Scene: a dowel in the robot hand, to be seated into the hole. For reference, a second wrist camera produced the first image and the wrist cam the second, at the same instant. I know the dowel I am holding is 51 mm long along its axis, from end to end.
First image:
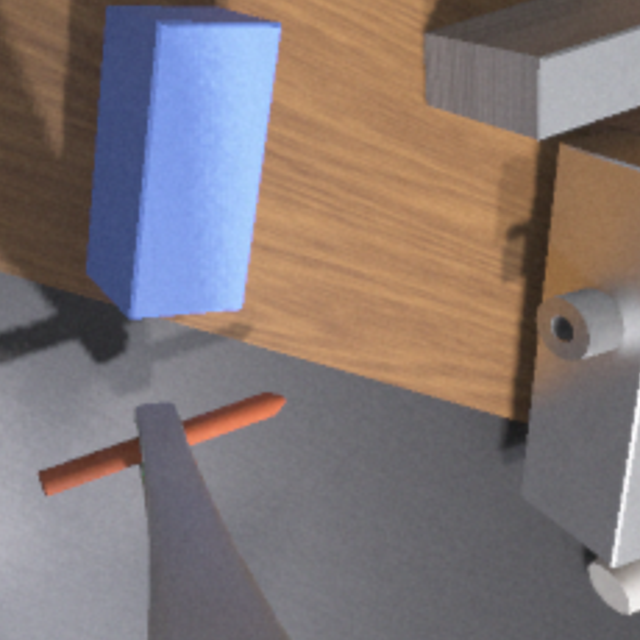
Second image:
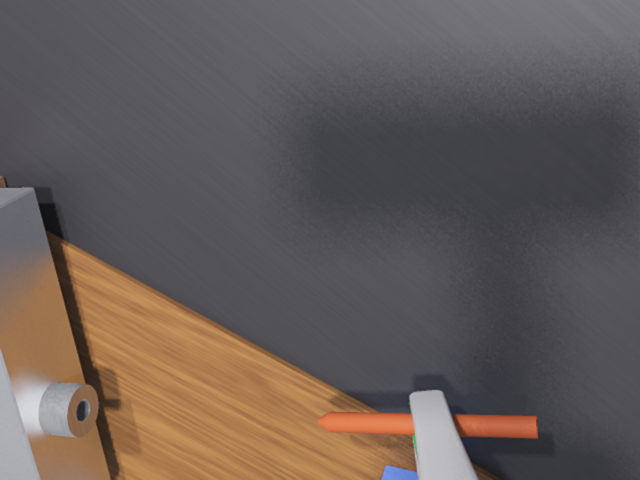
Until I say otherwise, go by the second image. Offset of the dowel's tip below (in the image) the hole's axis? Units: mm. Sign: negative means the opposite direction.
-2.5
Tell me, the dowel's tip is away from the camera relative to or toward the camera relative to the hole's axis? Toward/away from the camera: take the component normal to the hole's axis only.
Away
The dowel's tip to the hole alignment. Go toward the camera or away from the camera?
Toward
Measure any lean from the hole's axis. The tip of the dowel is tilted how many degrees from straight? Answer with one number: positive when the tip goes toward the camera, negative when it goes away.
-2°
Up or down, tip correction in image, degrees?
Up 3°
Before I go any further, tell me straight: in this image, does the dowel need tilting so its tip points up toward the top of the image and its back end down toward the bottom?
Yes
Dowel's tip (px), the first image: [282, 398]
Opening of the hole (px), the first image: [562, 329]
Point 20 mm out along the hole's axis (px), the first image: [483, 351]
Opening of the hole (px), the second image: [83, 410]
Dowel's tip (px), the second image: [319, 421]
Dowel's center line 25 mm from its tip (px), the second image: [420, 424]
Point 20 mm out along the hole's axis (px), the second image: [149, 416]
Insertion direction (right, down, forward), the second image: [-0.95, -0.01, 0.31]
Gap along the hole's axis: 64.8 mm
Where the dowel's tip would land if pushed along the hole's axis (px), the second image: [90, 401]
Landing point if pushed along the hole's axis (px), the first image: [547, 322]
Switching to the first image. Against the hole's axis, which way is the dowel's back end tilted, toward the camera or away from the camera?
Away
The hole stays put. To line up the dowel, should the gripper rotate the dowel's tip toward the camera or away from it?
Rotate the tip 2° away from the camera.
